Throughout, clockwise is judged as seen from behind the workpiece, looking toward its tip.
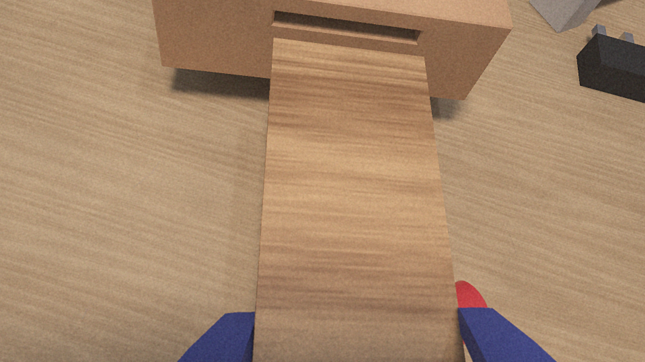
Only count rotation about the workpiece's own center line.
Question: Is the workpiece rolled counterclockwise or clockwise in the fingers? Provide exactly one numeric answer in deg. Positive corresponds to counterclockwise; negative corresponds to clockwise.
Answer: -12
